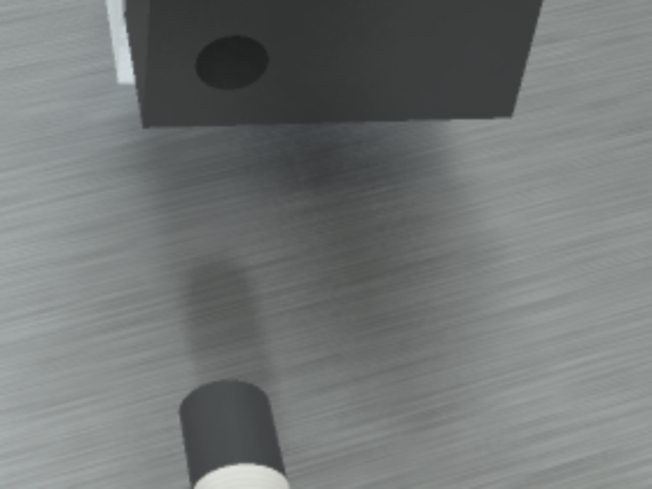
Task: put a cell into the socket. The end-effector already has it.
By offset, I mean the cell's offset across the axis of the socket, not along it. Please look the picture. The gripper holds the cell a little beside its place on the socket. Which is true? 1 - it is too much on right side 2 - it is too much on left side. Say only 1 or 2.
2
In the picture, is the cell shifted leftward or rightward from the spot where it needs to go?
It's shifted leftward.
